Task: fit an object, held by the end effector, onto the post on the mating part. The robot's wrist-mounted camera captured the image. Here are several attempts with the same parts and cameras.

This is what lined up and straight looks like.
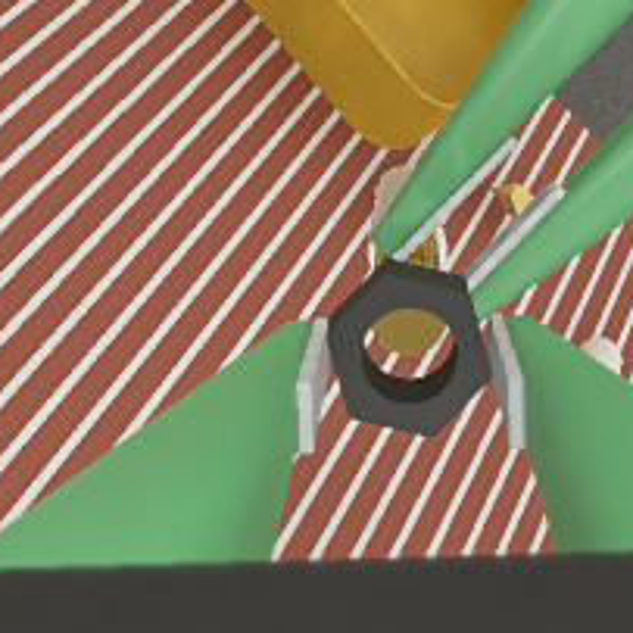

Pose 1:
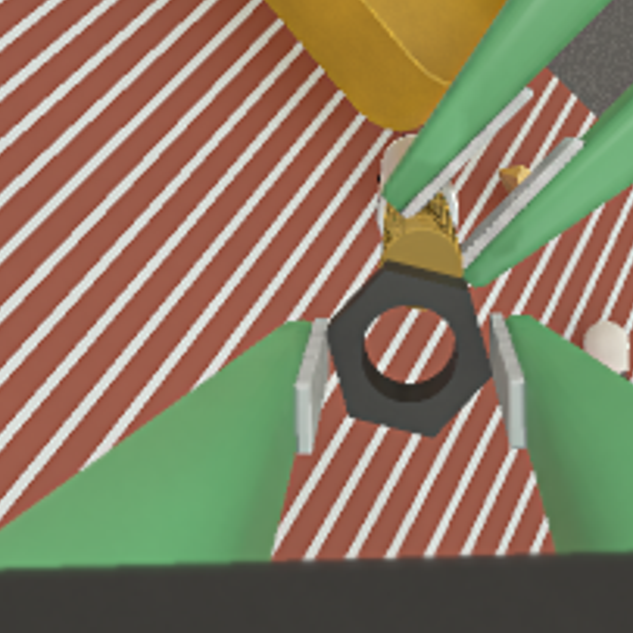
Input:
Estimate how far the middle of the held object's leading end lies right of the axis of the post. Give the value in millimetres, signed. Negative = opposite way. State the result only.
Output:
-2.3
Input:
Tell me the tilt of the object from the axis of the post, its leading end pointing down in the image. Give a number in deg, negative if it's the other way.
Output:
5
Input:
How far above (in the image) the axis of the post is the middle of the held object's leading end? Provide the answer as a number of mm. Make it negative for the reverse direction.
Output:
-11.7
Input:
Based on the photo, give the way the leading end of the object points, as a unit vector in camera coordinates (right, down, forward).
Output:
[-0.01, 0.03, 1.00]
